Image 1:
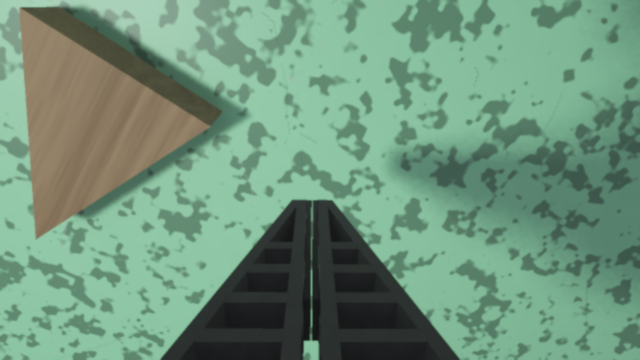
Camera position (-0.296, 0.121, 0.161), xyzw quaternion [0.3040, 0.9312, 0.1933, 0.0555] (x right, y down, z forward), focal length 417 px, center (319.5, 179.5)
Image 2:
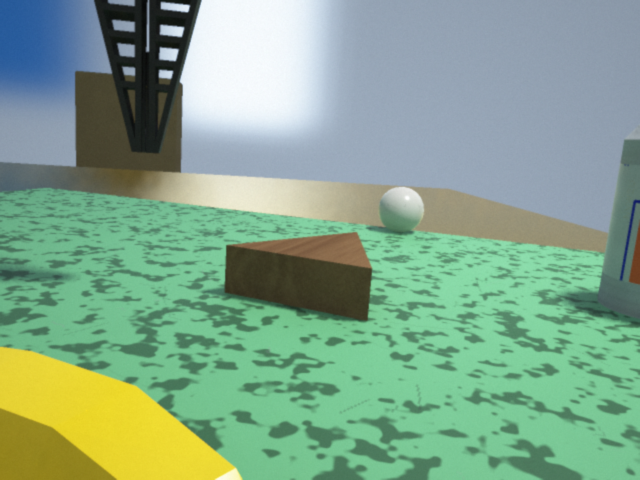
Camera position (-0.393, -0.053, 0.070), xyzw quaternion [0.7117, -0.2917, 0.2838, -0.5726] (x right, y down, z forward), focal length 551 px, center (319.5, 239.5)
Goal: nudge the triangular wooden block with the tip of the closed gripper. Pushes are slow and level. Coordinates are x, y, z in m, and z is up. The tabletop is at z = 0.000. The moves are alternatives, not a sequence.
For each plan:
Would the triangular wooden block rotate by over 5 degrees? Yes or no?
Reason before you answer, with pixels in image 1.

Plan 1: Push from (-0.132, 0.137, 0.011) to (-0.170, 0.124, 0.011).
Center of mass: (103, 124)
Path: (28, 277) to (64, 207)
Looking along the push, its line passes 0.001 m right of the center of mass.
That leaves almost no lever to turn it.
Answer: No

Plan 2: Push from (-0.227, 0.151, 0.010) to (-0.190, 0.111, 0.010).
Center of mass: (103, 124)
Path: (218, 180) to (73, 154)
Looking along the push, its line passes 0.014 m left of the center of mass.
Pushing on the left turns it clockwise.
Answer: Yes
